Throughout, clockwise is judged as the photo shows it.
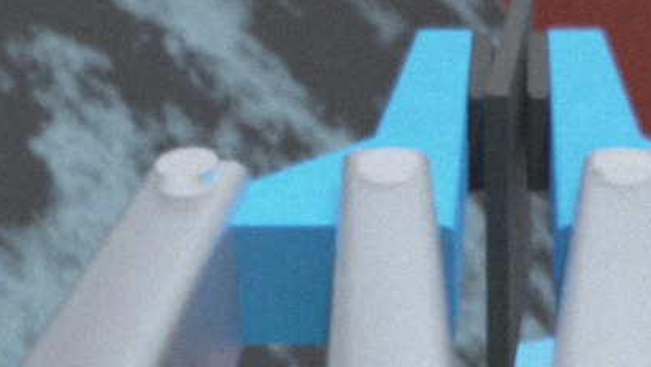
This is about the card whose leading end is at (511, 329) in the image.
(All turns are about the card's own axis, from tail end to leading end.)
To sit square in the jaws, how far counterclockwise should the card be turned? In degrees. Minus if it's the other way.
5.5
